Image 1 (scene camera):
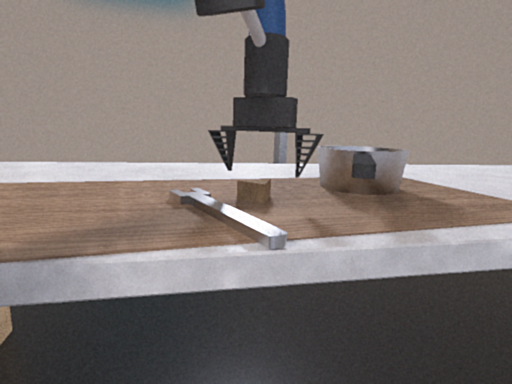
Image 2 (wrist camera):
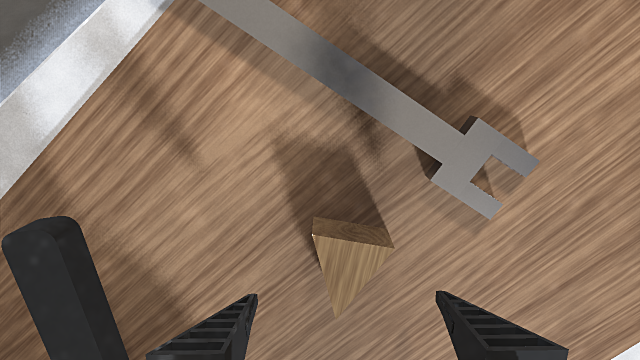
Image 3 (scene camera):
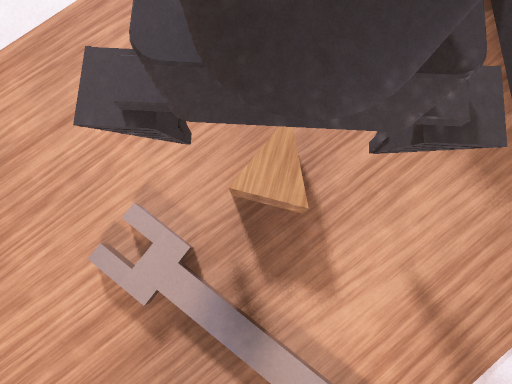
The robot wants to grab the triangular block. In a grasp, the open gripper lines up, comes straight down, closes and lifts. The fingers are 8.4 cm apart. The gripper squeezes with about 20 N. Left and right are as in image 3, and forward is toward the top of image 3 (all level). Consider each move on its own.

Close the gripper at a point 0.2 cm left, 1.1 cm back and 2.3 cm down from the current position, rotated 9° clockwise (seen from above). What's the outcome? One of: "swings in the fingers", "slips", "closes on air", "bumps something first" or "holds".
holds

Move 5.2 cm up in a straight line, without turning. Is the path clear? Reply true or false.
true

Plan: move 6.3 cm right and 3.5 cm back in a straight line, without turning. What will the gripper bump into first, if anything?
The pan
